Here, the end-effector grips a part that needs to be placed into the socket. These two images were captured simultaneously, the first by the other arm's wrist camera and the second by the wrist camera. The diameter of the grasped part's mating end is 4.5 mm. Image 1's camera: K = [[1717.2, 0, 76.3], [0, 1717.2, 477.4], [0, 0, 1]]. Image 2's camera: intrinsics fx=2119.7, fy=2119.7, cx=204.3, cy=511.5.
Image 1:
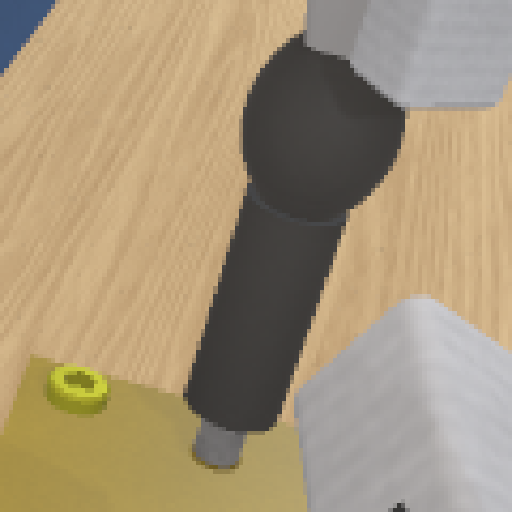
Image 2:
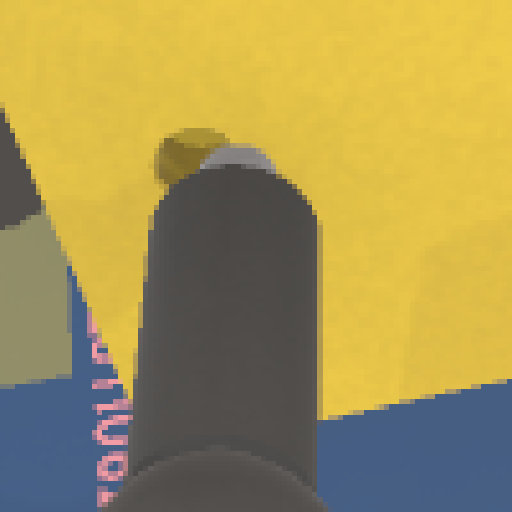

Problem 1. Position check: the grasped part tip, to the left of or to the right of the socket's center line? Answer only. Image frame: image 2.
right
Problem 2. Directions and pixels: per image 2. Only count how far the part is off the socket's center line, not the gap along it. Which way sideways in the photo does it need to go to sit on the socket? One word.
left
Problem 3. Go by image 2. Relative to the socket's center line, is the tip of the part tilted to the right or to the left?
right
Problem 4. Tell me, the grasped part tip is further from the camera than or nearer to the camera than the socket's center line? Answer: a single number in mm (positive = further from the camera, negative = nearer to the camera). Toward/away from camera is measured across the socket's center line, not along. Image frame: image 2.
-0.5
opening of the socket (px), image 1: [215, 455]
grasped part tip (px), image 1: [215, 453]
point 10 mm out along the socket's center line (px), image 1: [243, 367]
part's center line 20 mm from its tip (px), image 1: [277, 265]
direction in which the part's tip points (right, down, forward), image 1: [-0.22, 0.81, 0.54]
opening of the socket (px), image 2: [198, 166]
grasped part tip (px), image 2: [238, 177]
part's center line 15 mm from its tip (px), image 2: [228, 352]
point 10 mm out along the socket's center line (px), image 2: [194, 277]
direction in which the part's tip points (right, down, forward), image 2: [0.04, -0.69, 0.72]
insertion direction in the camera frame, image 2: [0.02, -0.69, 0.72]
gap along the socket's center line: 1.7 mm
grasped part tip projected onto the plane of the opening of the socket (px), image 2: [238, 159]
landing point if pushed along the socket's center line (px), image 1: [211, 467]
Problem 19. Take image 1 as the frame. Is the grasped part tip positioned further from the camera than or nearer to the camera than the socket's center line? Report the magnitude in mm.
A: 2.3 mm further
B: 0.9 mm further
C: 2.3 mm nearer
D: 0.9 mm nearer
C
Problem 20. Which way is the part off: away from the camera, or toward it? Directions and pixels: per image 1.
toward
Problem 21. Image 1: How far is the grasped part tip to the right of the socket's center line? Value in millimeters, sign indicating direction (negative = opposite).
0.0
